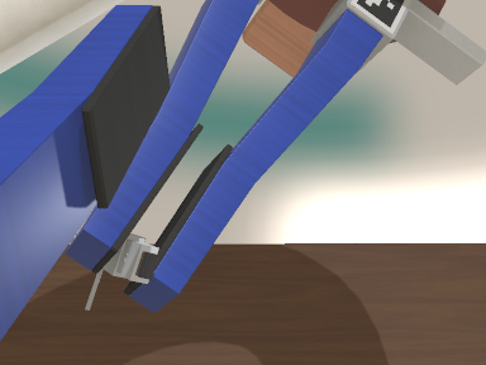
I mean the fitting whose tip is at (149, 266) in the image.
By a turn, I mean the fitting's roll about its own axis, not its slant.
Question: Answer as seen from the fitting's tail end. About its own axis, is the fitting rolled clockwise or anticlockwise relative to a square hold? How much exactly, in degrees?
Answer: Clockwise, 19°
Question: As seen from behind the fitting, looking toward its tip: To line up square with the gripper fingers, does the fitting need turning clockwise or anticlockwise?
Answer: Anticlockwise
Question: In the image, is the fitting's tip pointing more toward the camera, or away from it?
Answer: Toward
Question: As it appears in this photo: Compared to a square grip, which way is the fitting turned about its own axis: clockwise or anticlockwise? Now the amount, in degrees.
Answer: Anticlockwise, 19°
